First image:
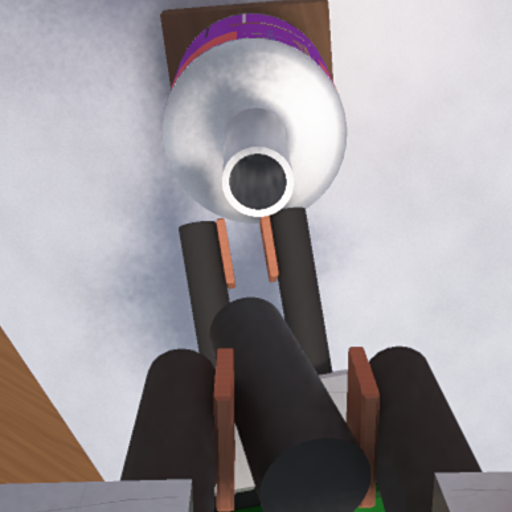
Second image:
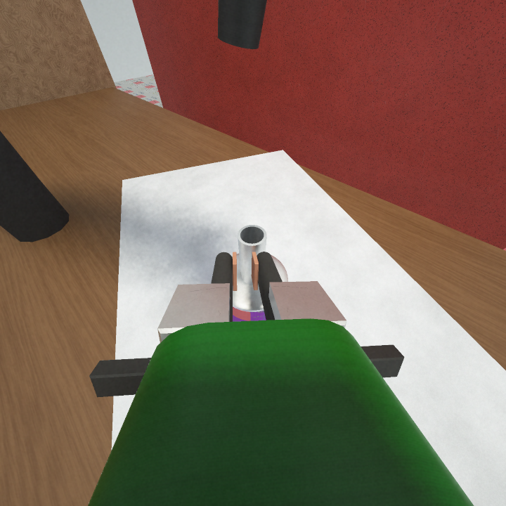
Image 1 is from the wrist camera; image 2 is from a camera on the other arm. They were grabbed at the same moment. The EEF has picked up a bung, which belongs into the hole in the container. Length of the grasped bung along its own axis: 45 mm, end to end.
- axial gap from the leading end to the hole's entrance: 89.2 mm
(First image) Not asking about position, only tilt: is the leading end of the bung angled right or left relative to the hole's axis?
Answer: left
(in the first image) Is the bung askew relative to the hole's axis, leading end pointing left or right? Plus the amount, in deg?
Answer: 12° left
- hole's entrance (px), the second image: (252,234)
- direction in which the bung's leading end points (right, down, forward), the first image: [-0.28, -0.48, 0.83]
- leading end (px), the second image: (238,42)
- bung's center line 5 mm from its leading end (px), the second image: (240,19)
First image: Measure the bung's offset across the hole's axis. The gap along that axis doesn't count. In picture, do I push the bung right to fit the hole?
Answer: Yes
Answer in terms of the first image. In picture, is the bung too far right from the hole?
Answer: No
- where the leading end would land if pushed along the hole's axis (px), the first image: (245,183)
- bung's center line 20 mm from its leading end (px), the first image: (273,389)
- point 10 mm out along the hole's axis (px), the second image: (251,223)
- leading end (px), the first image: (247,331)
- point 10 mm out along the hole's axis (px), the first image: (258,193)
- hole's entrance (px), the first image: (258,182)
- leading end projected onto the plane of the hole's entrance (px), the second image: (247,235)
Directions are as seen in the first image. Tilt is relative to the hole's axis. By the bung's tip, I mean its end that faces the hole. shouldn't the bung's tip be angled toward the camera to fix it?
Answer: no
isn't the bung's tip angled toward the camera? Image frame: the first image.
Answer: yes
